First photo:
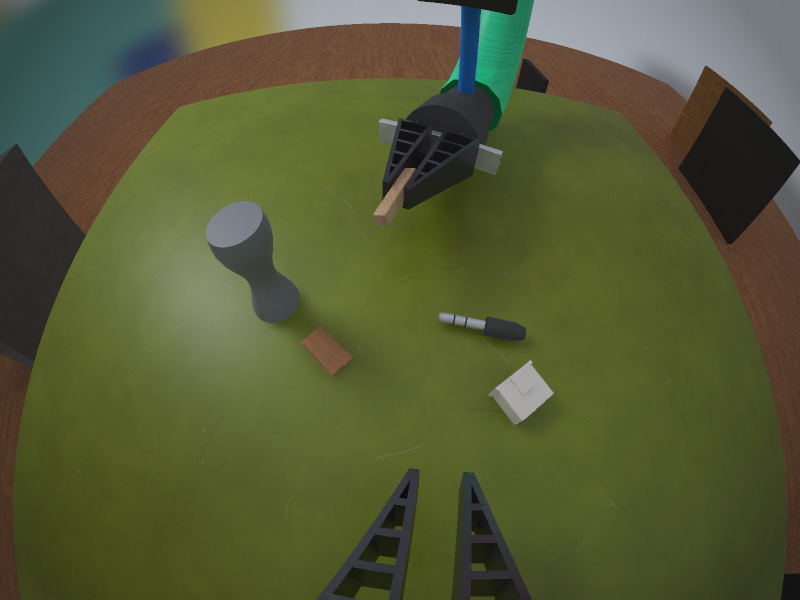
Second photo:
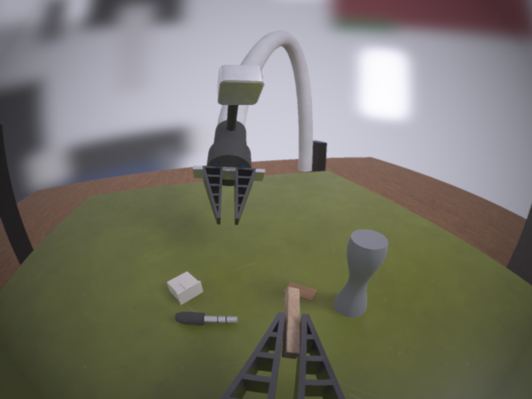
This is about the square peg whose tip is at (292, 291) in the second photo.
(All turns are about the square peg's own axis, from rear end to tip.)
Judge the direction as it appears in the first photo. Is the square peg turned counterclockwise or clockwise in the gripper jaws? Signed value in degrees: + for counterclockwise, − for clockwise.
15.1
